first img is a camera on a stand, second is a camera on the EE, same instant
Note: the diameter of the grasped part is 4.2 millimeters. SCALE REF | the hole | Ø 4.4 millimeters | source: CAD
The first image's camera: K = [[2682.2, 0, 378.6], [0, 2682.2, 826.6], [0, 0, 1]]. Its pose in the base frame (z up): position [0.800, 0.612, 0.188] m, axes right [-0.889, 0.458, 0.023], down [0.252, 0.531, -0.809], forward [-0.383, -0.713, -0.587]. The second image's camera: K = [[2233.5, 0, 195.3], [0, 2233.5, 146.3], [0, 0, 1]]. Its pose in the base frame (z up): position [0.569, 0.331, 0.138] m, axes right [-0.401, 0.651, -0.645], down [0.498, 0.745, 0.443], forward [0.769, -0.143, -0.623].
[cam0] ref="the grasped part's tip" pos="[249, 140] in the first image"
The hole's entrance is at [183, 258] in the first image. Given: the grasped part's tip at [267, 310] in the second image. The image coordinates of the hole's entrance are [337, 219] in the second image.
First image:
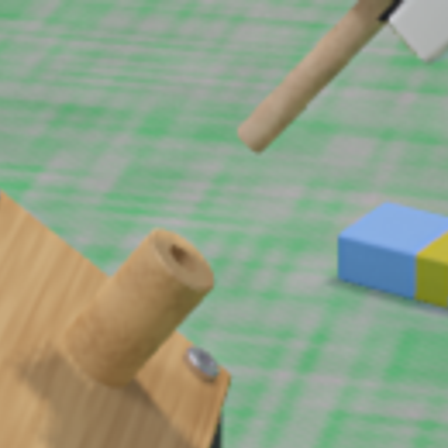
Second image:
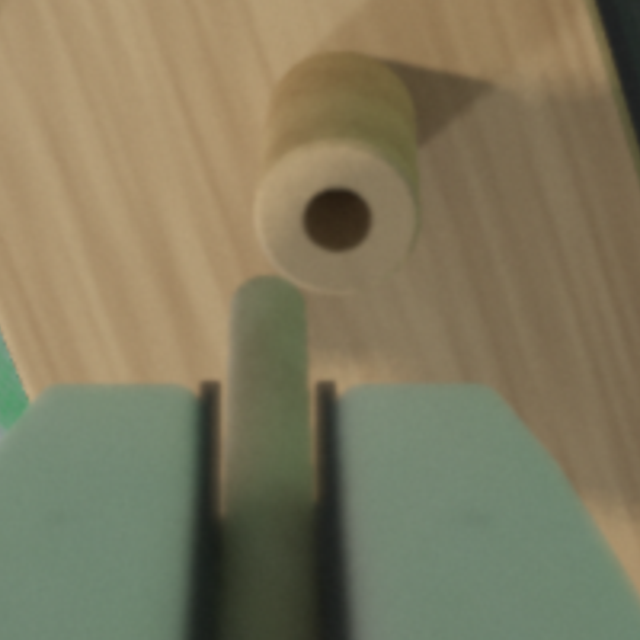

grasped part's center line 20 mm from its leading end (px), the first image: [358, 26]
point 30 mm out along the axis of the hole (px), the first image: [334, 87]
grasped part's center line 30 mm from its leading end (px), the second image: [268, 584]
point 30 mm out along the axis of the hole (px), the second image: [331, 441]
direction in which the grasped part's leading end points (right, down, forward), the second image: [0.03, -0.32, 0.95]
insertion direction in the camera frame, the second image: [0.07, -0.34, 0.94]
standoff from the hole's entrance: 16.9 mm
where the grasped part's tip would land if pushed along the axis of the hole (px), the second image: [278, 200]
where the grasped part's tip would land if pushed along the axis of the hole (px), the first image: [167, 235]
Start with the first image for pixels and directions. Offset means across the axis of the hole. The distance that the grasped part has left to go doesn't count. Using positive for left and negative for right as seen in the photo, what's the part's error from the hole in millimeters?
+3.4 mm
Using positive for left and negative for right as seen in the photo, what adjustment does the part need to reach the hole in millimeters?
-3.4 mm
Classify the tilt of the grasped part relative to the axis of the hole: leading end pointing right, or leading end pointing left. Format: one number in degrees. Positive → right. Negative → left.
-2
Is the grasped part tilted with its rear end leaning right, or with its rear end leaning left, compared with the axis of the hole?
right
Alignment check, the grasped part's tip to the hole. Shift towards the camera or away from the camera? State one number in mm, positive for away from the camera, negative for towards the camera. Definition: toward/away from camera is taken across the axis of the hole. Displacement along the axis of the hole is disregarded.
-1.9
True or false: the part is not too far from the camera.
False
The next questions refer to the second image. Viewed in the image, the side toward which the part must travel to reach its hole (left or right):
Right
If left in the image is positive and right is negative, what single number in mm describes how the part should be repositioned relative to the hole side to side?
-3.7 mm
